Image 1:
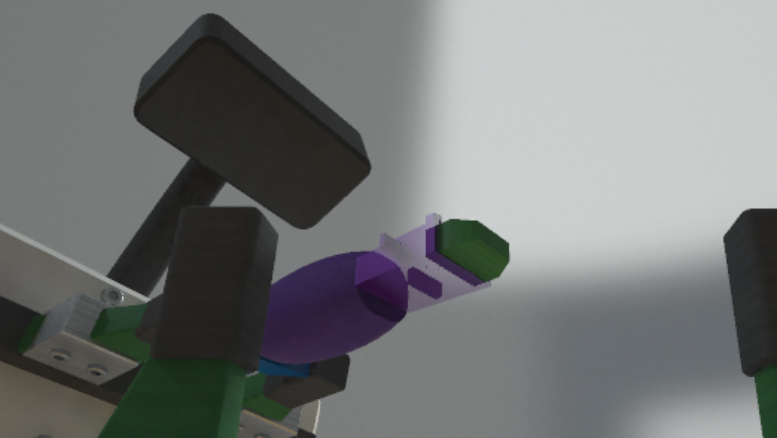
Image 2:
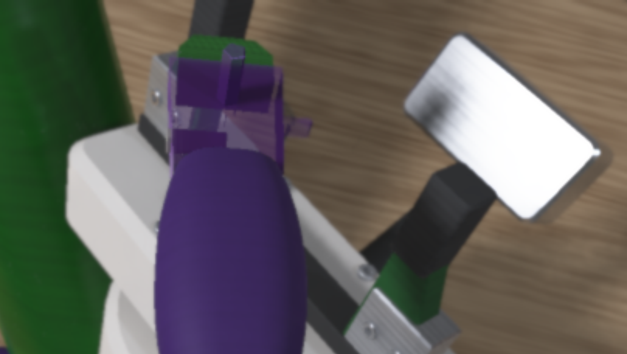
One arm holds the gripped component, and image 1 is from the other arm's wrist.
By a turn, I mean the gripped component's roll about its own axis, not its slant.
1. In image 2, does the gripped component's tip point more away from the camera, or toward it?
away

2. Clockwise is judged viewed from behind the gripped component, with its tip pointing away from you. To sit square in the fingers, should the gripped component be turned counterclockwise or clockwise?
counterclockwise

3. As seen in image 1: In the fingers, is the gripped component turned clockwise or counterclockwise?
counterclockwise

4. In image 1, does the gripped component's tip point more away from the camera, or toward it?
toward
